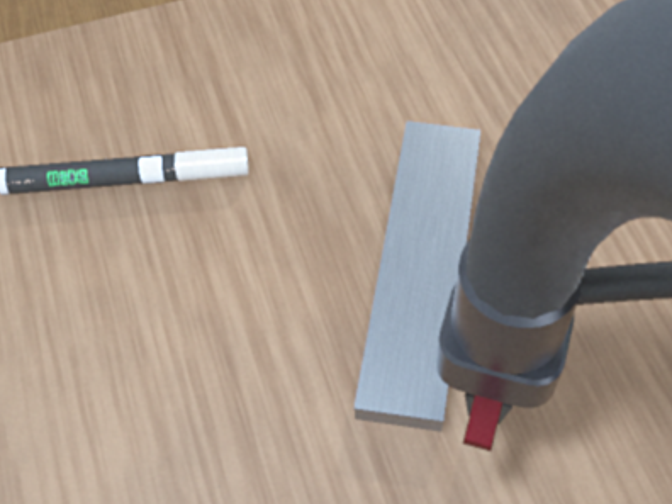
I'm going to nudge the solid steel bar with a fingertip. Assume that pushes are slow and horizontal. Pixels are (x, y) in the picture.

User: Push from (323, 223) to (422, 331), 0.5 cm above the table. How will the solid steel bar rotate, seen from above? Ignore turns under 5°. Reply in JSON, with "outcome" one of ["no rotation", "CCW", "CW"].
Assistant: {"outcome": "CCW"}
